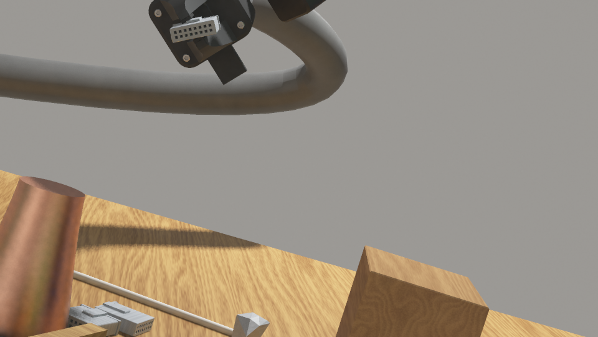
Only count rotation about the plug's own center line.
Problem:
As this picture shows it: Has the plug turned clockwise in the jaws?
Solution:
Yes
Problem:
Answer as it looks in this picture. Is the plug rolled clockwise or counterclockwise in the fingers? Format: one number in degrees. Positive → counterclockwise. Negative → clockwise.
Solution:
-19
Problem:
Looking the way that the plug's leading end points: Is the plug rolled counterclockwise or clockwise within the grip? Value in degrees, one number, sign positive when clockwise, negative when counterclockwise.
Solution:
-19
